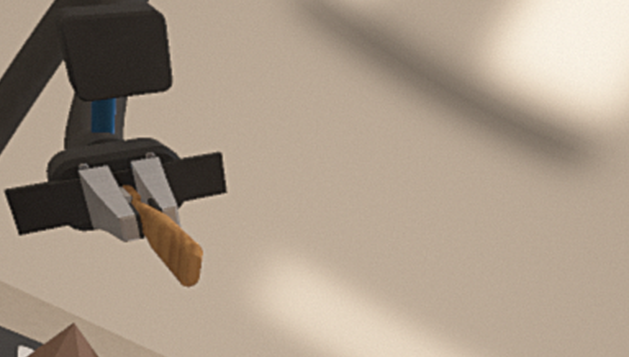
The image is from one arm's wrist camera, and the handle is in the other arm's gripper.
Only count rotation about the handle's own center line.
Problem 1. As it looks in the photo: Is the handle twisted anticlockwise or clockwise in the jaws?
clockwise
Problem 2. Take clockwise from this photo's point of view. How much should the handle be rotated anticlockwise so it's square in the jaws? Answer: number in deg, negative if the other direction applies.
+17
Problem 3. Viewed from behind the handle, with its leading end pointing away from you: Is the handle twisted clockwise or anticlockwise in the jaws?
anticlockwise
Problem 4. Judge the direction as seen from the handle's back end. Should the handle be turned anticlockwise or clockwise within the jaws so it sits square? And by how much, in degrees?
clockwise, 17 degrees
